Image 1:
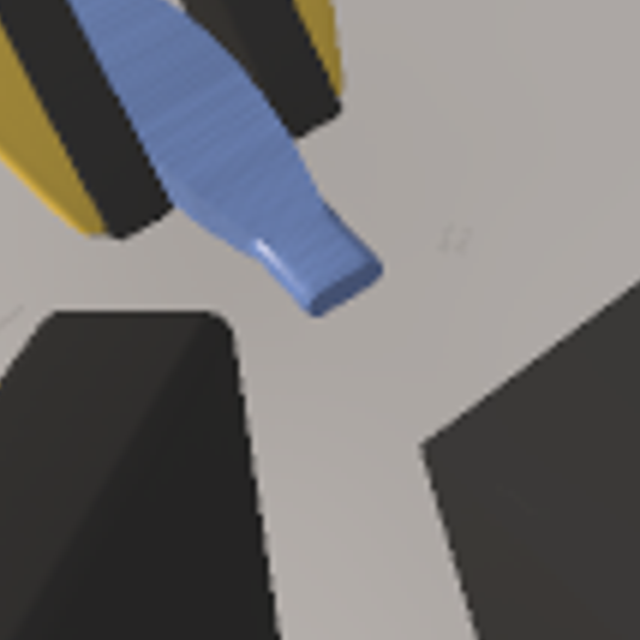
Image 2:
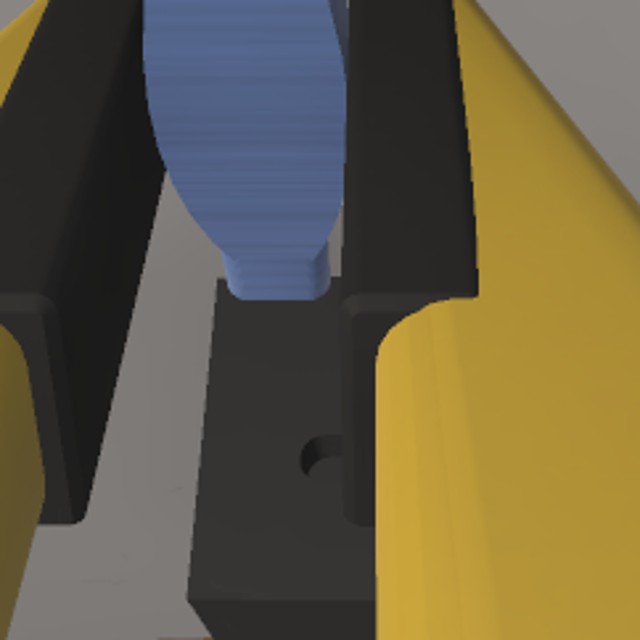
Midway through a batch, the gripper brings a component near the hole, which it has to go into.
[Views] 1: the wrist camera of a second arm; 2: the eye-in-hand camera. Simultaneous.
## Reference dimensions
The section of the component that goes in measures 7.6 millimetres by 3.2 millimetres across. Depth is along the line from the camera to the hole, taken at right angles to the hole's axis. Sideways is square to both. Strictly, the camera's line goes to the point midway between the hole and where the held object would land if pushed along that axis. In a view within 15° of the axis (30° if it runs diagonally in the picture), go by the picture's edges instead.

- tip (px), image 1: (345,289)
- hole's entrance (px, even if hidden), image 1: (575,429)
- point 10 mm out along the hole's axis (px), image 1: (493,355)
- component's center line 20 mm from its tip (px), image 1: (214,146)
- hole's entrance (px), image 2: (349,458)
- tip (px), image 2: (279,281)
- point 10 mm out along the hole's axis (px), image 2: (338,416)
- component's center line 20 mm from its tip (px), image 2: (260,137)
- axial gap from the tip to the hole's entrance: 26.4 mm
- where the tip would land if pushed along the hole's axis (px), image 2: (316,415)
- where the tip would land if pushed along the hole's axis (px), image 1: (552,479)
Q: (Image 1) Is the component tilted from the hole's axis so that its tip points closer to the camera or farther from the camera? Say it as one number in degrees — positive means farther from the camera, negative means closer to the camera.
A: -1
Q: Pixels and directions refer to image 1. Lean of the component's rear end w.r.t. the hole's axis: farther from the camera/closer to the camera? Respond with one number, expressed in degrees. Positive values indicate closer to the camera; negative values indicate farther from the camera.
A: -1
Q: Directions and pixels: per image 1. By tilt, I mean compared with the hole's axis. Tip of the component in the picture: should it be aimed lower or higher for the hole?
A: higher
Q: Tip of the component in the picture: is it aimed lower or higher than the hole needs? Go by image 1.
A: lower
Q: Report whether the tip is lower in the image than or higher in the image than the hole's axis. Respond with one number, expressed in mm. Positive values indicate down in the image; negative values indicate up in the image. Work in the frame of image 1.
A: 4.1
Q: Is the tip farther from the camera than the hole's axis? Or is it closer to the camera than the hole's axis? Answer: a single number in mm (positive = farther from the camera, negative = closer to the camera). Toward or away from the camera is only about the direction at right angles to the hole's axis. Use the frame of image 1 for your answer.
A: 2.7
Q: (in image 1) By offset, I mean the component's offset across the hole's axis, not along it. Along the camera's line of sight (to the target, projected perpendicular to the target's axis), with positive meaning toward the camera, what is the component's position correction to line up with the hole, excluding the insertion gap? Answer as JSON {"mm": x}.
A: {"mm": 2.7}
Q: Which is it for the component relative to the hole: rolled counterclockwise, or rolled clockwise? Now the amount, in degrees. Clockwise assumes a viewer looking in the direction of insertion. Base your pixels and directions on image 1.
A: 1° counterclockwise
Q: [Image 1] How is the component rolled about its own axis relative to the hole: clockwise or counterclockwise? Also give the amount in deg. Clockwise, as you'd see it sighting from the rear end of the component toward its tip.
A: 1° counterclockwise
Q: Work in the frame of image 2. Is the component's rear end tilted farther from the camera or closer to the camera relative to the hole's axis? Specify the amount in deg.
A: 1° closer
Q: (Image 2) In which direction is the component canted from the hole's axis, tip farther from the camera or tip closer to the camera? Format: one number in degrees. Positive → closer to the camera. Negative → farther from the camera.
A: -1
